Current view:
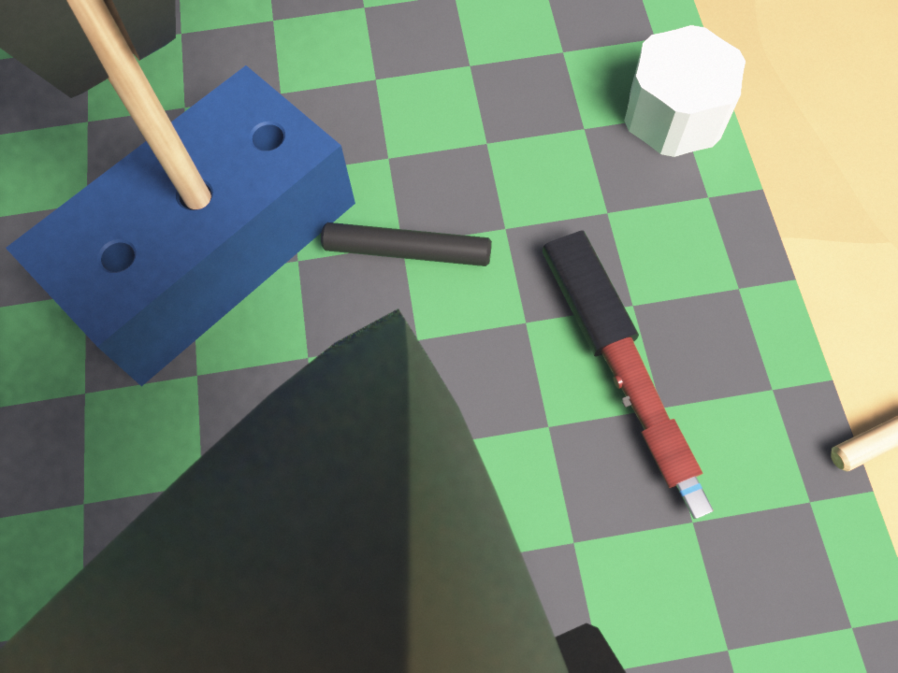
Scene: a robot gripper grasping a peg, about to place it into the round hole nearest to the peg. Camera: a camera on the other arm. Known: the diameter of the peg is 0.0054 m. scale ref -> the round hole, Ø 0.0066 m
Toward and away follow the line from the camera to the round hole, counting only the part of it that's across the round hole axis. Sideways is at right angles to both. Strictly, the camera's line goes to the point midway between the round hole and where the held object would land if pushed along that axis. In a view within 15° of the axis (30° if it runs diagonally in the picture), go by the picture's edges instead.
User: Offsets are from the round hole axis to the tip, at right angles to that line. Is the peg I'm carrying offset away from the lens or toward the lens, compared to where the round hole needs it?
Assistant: It's offset toward the lens.

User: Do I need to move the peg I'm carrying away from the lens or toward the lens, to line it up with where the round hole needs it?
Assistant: I need to move it away from the lens.
